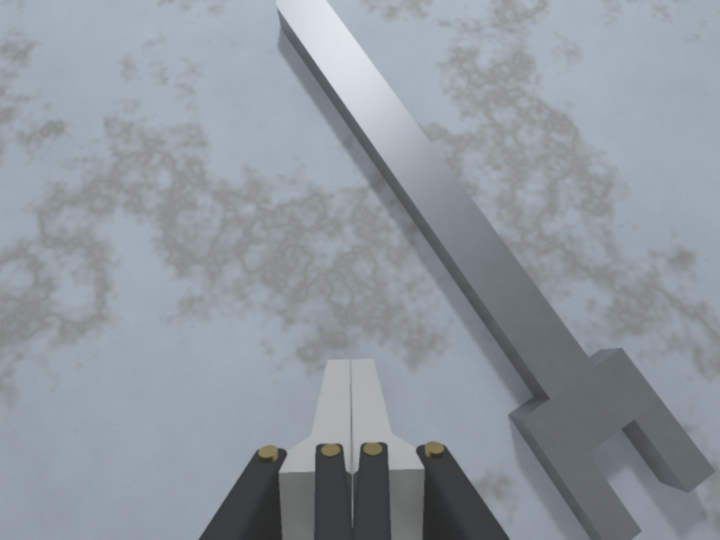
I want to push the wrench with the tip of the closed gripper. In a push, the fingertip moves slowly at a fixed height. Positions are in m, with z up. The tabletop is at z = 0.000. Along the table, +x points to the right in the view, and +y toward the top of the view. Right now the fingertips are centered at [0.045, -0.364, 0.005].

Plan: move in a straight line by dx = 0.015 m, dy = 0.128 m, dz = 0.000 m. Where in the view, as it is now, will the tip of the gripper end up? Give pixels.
[384, 106]

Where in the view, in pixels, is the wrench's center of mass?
[460, 237]

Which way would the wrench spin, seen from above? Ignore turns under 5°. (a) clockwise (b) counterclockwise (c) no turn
a
